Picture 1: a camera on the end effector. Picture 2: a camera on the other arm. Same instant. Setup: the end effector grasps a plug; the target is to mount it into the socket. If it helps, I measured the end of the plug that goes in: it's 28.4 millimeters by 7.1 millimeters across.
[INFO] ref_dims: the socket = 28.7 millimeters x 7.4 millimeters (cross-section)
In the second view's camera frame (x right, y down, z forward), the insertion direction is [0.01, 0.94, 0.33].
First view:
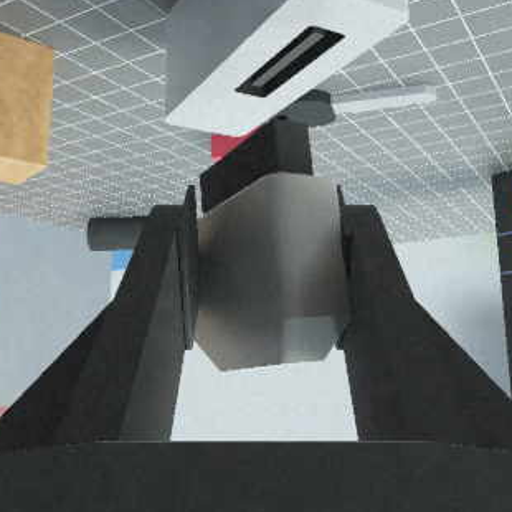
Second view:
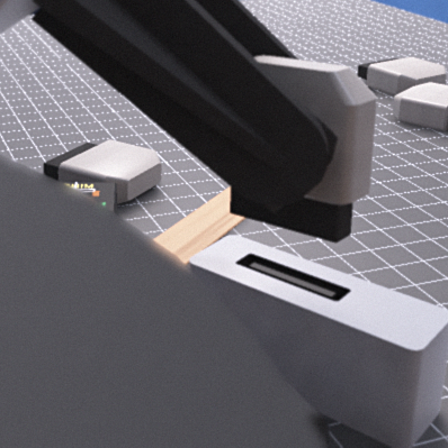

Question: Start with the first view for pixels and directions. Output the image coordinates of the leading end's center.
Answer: (248, 151)
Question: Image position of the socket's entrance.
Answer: (284, 65)
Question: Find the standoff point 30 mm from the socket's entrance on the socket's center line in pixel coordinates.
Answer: (287, 223)
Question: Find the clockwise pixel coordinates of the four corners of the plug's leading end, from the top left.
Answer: (197, 175), (271, 117), (309, 122), (230, 178)
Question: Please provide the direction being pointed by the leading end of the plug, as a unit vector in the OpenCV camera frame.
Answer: [-0.09, -0.97, 0.22]
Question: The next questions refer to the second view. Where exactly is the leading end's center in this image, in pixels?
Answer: (288, 223)
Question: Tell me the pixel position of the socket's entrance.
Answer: (291, 276)
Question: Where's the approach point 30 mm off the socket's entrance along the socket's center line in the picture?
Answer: (298, 161)
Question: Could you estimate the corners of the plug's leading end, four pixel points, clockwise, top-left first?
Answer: (228, 213), (245, 205), (352, 234), (336, 244)
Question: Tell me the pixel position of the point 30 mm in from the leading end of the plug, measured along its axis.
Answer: (294, 96)
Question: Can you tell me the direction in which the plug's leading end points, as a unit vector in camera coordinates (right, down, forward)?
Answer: [0.00, 0.97, 0.25]
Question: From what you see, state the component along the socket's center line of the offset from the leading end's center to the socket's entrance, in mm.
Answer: 17.2 mm
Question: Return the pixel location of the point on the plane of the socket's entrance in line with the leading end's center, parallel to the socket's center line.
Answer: (283, 289)
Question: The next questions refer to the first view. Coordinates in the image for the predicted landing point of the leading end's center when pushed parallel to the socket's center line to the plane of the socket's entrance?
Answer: (248, 62)
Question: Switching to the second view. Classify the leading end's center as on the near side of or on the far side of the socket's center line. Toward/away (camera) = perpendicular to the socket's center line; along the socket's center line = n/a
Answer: Near side
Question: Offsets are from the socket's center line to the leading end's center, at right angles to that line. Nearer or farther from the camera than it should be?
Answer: nearer
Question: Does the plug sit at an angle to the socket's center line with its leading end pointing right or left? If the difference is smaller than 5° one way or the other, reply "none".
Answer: none
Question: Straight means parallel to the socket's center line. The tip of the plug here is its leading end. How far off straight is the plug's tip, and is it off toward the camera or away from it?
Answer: 4.9°, toward the camera
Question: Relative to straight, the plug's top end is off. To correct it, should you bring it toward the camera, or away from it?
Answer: toward
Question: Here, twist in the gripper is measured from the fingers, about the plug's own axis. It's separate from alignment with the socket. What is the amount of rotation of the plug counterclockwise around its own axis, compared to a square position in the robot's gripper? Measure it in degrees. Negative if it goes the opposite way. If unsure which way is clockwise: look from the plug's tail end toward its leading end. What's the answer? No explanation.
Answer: -29.7
